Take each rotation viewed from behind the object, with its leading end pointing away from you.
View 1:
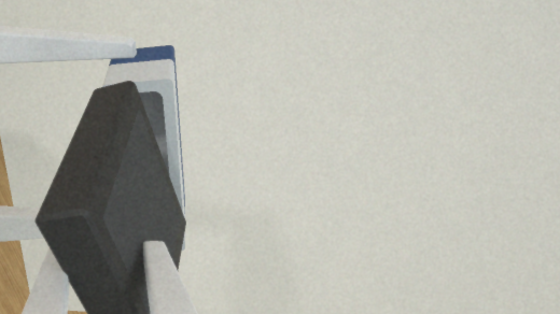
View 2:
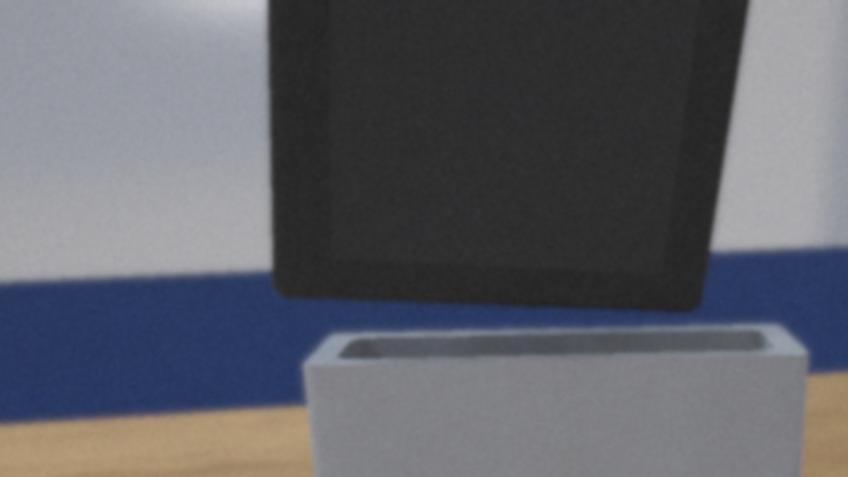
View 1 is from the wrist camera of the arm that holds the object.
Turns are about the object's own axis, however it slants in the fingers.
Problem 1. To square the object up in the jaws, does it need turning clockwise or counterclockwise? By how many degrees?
20 deg clockwise
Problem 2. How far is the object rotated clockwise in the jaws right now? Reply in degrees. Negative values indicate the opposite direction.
-20
